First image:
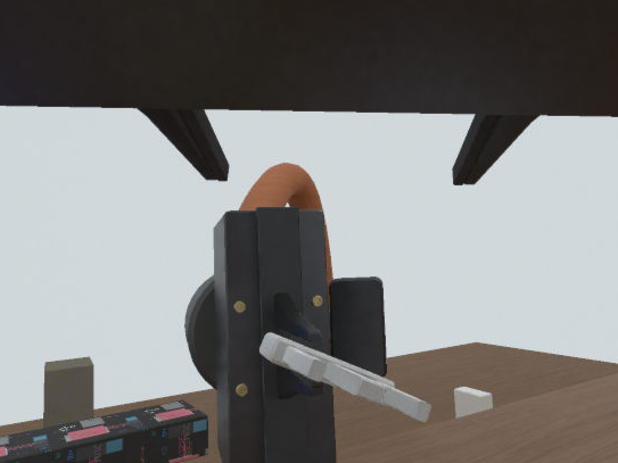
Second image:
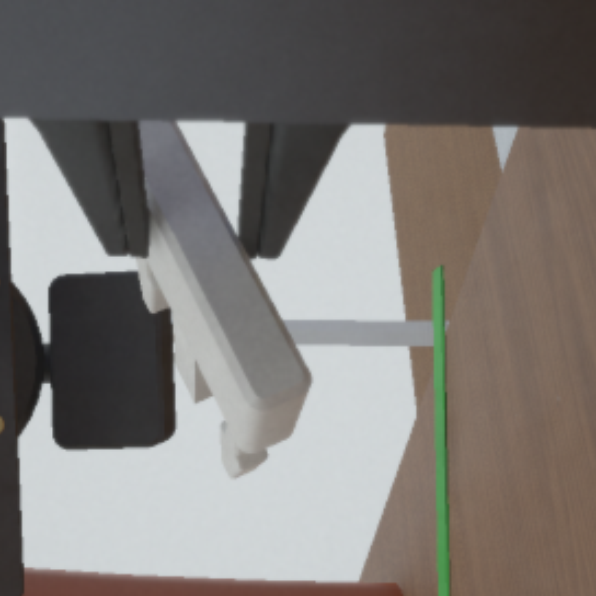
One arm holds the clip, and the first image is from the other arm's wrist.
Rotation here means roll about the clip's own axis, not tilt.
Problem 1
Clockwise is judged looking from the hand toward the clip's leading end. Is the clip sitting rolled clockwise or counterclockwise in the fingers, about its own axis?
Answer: Counterclockwise

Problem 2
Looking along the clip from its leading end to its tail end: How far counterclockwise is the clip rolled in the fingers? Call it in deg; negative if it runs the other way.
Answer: -26.1

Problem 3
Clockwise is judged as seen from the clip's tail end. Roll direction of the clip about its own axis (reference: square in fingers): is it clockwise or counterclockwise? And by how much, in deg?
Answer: Counterclockwise, 26.1 degrees

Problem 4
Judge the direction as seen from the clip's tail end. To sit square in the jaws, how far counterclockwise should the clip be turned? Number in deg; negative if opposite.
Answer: -26.1
